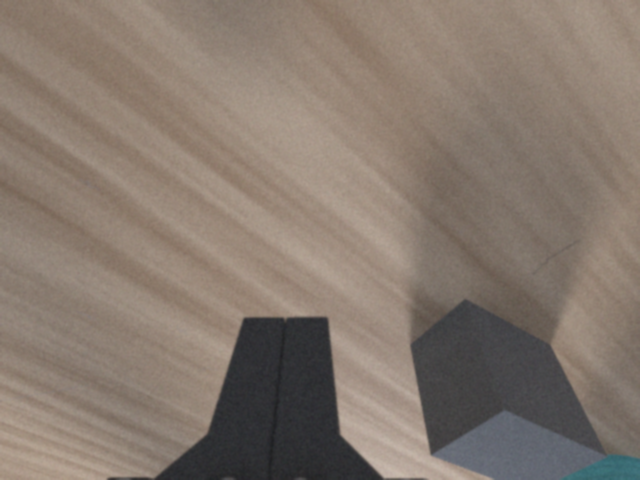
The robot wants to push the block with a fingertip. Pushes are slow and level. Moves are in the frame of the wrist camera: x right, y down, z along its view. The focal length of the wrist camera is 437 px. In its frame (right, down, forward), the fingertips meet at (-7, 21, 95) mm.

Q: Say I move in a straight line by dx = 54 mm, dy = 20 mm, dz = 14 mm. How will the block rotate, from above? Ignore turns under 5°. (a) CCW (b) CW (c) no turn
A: b

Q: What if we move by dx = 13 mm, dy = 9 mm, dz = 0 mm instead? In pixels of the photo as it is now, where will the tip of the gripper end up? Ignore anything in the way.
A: (347, 379)

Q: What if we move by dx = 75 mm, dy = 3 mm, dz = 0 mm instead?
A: (629, 350)
